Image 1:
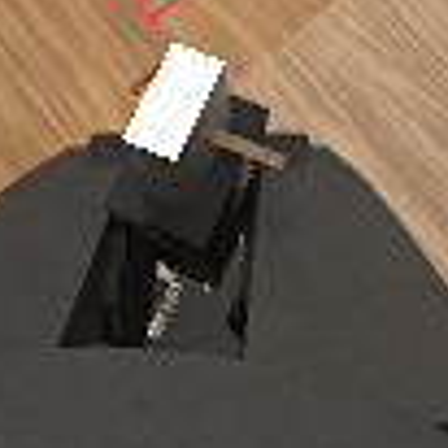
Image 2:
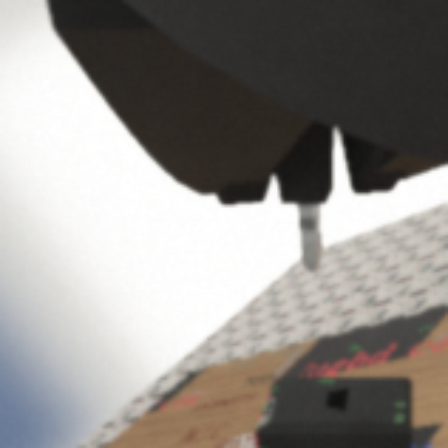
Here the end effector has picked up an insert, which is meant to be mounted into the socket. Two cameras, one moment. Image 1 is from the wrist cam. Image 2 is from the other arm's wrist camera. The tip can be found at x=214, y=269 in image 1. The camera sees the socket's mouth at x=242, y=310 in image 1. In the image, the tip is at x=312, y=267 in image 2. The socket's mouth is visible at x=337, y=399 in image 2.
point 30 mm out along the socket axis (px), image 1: x=229, y=245
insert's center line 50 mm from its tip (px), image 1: x=175, y=104
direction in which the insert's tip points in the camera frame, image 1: [-0.01, 0.35, 0.94]
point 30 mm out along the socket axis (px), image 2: x=324, y=194
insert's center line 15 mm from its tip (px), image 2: x=304, y=150
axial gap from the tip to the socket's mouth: 20.6 mm
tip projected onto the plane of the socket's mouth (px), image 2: x=322, y=402
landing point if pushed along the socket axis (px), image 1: x=225, y=311

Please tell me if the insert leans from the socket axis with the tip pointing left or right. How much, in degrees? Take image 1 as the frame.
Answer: left, 0.1°

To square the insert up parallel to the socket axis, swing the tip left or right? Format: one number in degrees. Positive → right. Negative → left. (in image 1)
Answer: +0.1

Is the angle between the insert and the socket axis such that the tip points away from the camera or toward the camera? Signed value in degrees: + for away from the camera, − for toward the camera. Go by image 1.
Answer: +0.2

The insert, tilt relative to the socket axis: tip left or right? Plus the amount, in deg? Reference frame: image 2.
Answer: left, 0.2°

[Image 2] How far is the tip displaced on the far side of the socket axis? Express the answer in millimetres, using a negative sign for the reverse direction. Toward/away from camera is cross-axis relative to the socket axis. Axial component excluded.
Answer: -0.8
